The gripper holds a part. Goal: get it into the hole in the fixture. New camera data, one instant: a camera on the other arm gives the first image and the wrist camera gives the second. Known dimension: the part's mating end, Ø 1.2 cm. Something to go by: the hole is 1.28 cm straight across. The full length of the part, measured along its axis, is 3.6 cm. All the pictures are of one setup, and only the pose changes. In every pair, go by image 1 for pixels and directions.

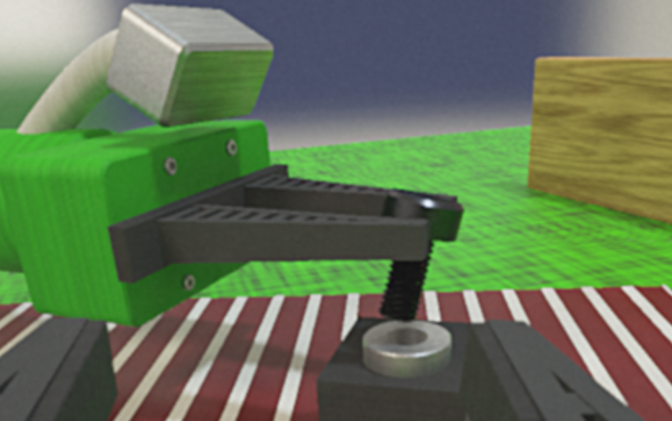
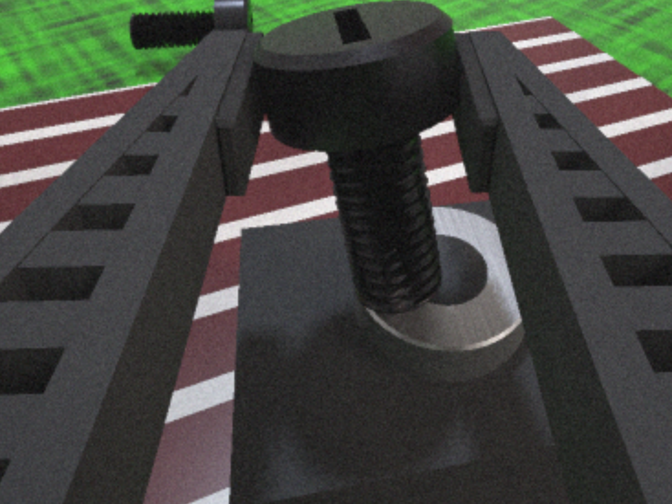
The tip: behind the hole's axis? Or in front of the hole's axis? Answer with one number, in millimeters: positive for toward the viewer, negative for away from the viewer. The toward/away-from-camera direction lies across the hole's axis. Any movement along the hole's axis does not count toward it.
-8.1
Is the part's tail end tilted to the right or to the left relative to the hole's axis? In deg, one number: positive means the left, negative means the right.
-14
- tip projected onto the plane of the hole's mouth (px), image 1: [397, 325]
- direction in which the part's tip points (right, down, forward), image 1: [-0.20, 0.91, 0.35]

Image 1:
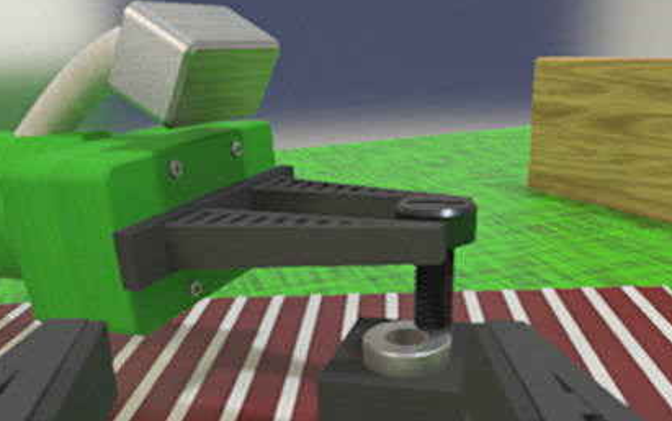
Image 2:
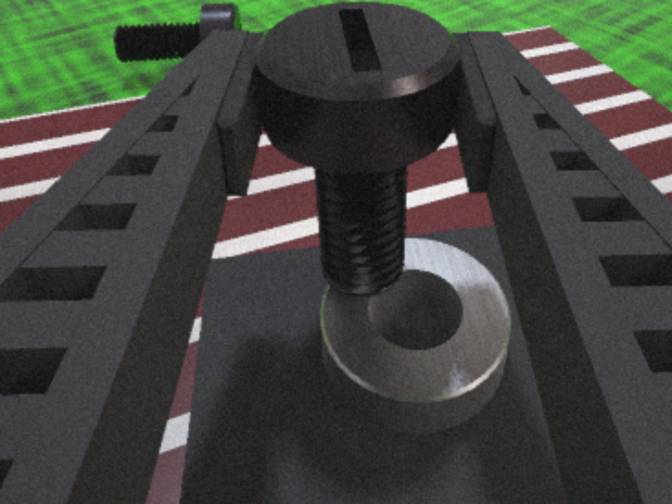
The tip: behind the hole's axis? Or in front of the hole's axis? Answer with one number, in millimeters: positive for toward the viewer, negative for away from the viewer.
-5.0
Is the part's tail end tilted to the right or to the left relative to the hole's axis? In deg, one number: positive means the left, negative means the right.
-1
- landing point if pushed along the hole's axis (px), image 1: [433, 329]
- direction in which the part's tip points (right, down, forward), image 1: [0.04, 0.90, 0.43]

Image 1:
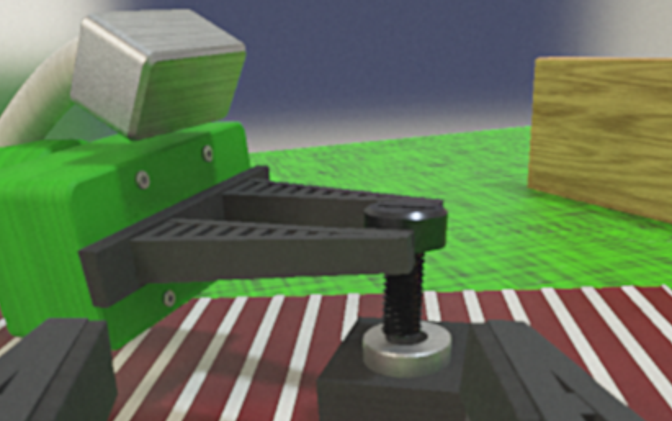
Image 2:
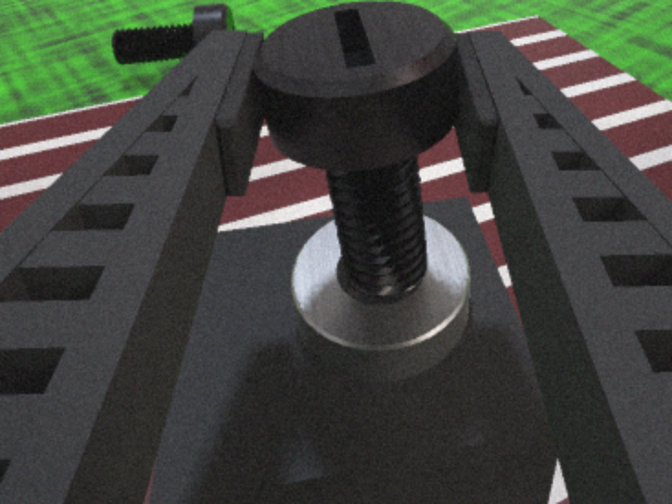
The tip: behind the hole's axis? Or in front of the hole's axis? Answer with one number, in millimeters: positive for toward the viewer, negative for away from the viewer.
0.4
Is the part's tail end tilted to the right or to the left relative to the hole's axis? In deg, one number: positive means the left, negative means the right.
-3
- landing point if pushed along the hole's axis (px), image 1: [401, 337]
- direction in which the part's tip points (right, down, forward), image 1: [0.00, 0.92, 0.38]

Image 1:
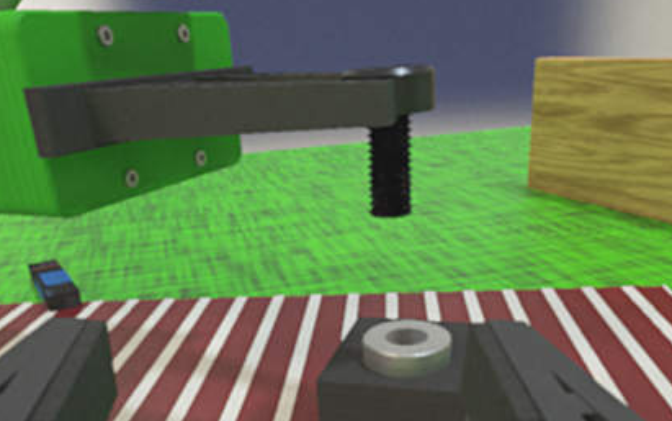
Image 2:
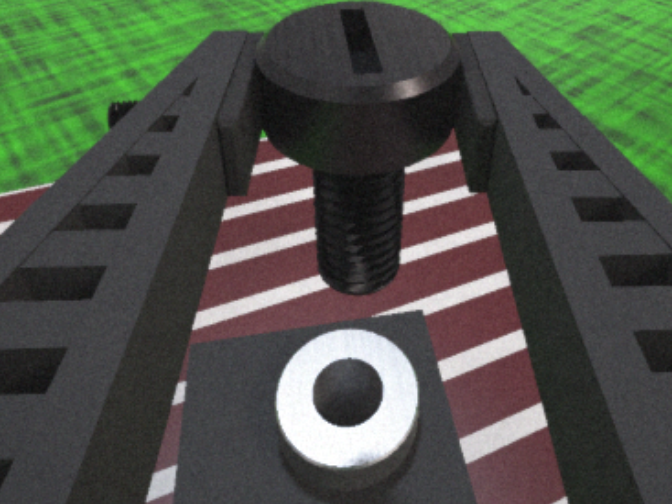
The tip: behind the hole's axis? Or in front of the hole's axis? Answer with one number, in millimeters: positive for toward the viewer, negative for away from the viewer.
0.5
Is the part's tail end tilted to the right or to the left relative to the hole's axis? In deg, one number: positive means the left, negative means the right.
0
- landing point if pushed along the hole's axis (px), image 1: [393, 337]
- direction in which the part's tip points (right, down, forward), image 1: [0.06, 0.90, 0.43]

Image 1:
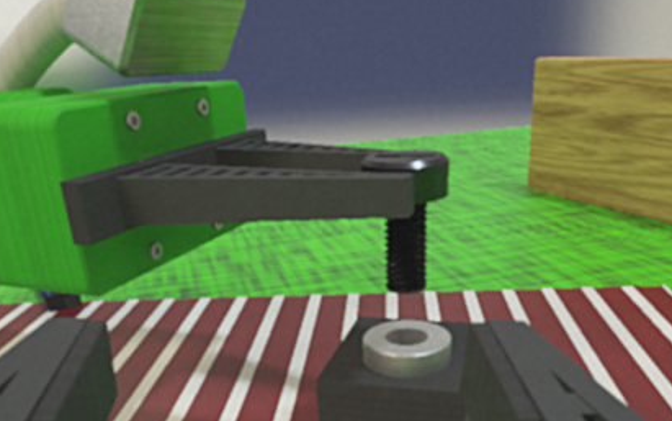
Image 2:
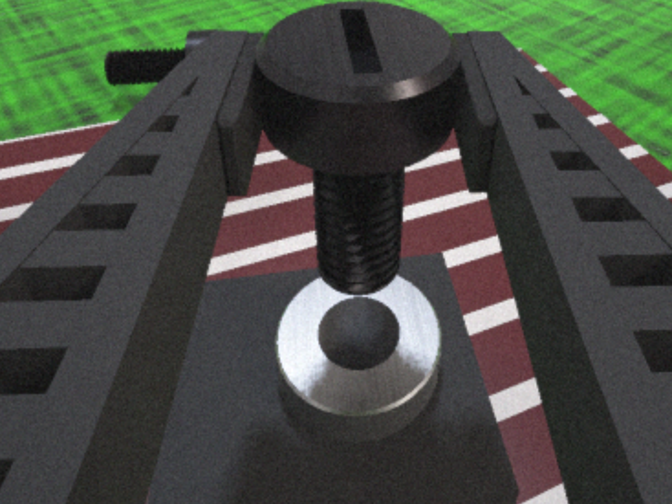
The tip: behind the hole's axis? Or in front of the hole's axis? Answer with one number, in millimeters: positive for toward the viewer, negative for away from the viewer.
0.0
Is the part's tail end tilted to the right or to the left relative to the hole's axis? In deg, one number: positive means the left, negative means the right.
0
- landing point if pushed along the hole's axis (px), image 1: [406, 336]
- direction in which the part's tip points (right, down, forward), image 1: [0.05, 0.90, 0.44]

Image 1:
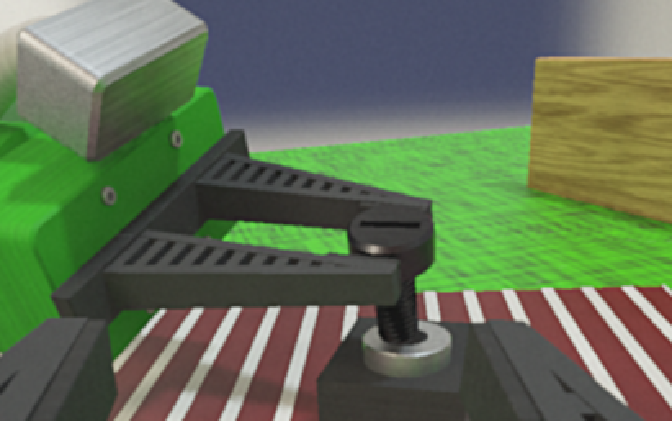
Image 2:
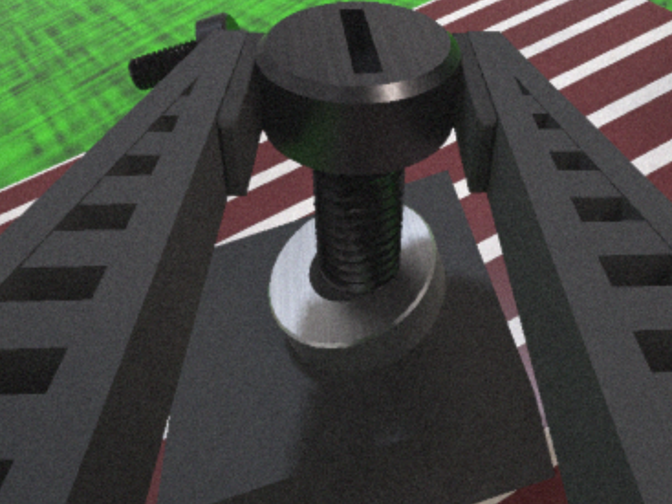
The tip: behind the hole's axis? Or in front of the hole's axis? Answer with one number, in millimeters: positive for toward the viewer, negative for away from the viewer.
1.1
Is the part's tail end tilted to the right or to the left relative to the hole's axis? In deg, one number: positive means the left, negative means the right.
3
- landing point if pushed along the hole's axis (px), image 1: [398, 338]
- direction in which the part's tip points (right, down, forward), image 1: [0.12, 0.73, 0.67]
